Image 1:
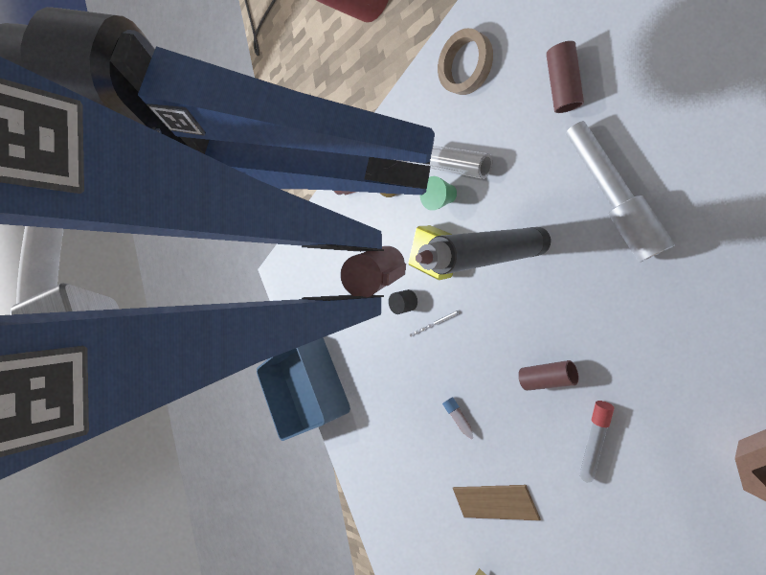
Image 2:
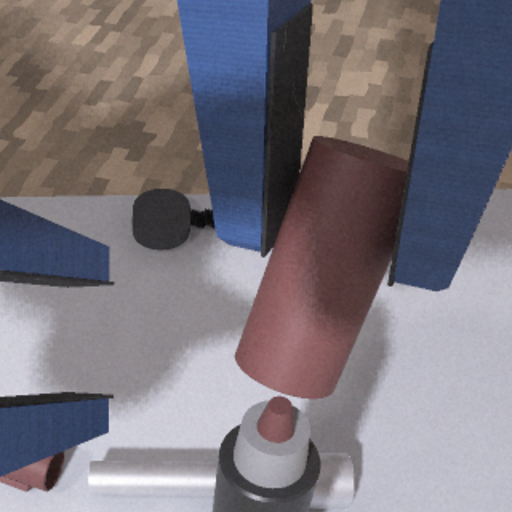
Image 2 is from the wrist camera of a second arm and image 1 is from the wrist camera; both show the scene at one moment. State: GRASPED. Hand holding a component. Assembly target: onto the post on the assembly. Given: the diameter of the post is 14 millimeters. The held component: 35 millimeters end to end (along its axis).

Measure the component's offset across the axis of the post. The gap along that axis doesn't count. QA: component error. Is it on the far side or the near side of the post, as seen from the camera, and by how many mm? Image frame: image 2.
Near side, 5.5 mm
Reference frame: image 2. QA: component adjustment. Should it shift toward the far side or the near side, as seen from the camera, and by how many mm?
Far side, 5.5 mm
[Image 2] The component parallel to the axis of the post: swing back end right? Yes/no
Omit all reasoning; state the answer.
No
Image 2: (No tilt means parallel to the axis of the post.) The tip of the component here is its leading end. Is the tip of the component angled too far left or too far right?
Too far left
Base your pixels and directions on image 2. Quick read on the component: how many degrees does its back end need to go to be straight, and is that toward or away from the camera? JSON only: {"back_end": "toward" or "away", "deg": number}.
{"back_end": "toward", "deg": 26}
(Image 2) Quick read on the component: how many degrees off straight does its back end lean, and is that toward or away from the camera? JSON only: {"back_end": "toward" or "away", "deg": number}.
{"back_end": "away", "deg": 26}
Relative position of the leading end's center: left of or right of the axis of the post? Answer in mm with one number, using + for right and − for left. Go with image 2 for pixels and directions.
-0.5
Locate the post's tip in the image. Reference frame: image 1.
(418, 258)
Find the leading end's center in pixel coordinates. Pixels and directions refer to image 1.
(387, 263)
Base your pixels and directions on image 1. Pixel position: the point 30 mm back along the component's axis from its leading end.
(365, 274)
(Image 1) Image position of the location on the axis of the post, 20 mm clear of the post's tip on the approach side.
(388, 262)
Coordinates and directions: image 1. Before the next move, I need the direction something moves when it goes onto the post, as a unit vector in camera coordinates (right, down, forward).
[0.71, -0.14, 0.69]
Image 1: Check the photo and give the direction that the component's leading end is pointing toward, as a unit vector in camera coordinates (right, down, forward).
[0.30, -0.19, 0.93]
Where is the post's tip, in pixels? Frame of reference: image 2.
(280, 405)
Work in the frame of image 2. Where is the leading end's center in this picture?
(283, 372)
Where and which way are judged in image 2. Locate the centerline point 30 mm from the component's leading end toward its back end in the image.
(356, 188)
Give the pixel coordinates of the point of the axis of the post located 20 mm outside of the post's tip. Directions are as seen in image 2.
(296, 327)
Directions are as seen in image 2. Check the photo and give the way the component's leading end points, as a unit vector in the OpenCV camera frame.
[-0.24, 0.86, 0.44]
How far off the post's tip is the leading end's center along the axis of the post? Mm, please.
15.3 mm
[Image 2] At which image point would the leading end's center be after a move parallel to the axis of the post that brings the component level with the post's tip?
(272, 429)
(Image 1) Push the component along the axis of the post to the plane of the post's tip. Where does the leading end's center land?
(409, 260)
